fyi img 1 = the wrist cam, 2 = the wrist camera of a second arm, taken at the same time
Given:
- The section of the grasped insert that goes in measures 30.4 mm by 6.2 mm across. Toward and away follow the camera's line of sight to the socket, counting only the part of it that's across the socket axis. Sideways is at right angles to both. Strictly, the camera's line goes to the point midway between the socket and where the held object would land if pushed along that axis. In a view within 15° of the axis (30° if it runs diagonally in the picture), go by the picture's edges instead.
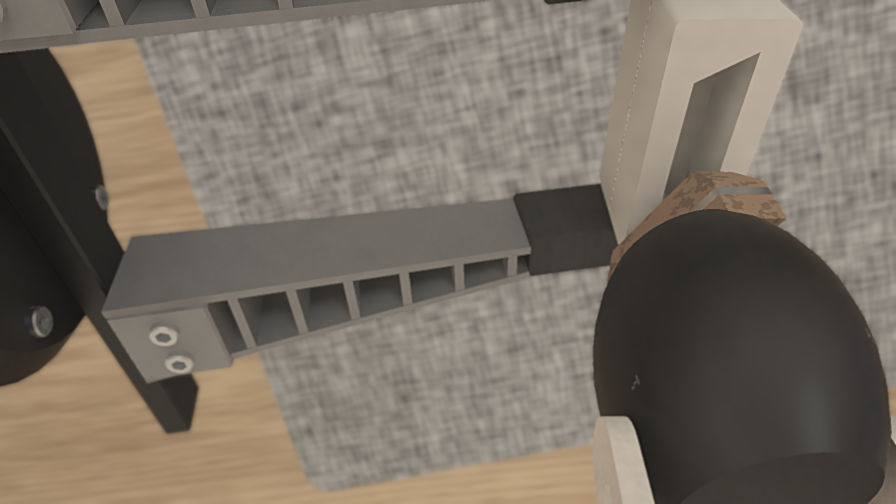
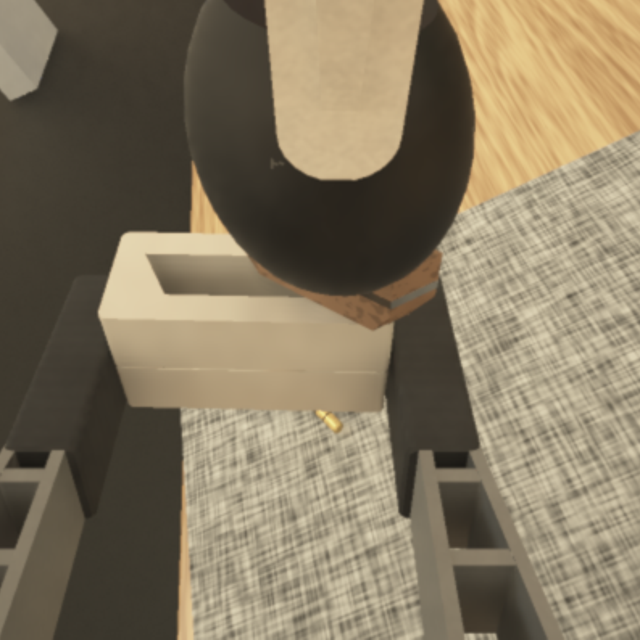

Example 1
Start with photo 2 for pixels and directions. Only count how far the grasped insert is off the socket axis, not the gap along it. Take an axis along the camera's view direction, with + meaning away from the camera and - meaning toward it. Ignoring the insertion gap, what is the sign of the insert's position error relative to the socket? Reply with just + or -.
-

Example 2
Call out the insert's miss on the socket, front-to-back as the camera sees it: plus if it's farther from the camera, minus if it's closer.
-4.4 mm

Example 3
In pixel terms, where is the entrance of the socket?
[250, 275]

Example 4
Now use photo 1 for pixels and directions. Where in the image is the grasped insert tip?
[662, 219]

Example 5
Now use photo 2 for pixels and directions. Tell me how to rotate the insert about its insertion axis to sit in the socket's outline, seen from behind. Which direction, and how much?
Counterclockwise, 30 degrees

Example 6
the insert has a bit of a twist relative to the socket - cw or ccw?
cw

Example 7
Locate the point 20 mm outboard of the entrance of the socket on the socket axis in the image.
[241, 175]

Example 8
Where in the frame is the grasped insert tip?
[323, 289]

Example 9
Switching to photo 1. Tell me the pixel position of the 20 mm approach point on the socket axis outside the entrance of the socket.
[745, 245]

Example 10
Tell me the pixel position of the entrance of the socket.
[699, 157]

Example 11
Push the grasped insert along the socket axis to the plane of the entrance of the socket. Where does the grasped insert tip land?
[660, 213]

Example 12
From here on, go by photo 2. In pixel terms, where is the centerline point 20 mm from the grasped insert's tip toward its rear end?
[324, 188]

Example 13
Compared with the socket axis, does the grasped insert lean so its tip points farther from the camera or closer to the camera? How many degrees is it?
Farther, 1°

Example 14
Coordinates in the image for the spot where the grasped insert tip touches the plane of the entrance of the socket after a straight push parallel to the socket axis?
[323, 295]

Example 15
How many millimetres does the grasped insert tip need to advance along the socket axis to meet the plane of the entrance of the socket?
1.4 mm

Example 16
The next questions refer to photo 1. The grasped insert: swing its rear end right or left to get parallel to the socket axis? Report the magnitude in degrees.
0°

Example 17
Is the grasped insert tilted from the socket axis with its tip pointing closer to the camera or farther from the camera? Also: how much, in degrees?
0°
